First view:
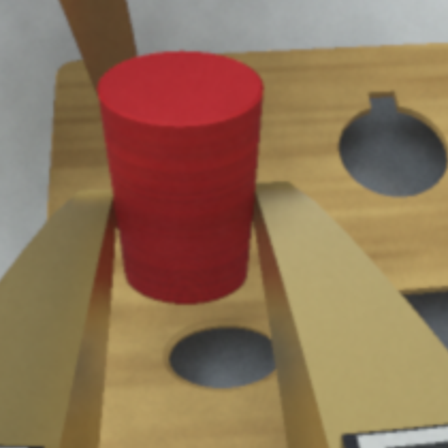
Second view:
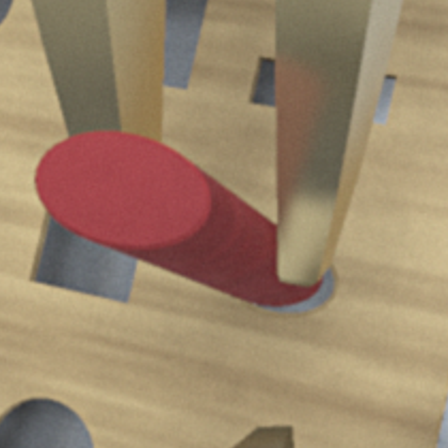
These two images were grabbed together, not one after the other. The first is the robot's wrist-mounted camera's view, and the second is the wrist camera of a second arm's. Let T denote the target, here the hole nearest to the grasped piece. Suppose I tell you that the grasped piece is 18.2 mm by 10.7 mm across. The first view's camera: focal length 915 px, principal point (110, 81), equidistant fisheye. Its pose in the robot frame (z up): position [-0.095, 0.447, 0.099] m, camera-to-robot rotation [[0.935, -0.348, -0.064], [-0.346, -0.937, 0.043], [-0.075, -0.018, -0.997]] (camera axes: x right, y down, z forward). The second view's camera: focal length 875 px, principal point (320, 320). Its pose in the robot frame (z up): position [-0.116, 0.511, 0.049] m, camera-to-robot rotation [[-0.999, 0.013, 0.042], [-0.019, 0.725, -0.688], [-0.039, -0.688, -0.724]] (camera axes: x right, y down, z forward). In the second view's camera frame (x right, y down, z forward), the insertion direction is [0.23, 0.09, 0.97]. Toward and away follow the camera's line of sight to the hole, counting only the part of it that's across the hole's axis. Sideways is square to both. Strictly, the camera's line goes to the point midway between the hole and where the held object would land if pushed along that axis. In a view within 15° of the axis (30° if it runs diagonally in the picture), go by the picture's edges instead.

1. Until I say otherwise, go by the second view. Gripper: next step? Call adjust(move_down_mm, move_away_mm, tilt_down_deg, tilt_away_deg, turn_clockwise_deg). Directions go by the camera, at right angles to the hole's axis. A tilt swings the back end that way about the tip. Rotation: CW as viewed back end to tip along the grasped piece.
adjust(0.2, 6.4, 1, -1, -3)
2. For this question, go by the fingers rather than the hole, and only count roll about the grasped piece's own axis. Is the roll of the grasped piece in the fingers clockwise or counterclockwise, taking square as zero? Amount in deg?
3° clockwise
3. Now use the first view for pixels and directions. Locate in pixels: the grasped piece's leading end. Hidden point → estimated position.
(186, 273)
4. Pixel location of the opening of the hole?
(225, 354)
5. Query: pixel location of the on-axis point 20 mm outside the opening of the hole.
(227, 302)
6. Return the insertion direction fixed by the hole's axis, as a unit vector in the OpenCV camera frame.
[0.09, 0.65, 0.75]
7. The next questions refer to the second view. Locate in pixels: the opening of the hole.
(278, 276)
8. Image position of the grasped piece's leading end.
(262, 267)
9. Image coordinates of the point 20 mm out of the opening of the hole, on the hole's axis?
(240, 258)
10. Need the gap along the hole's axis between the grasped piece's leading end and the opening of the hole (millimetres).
27.6
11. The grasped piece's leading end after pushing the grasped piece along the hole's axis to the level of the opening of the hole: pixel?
(310, 290)
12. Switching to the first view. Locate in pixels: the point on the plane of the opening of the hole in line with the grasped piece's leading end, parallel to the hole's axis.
(188, 348)
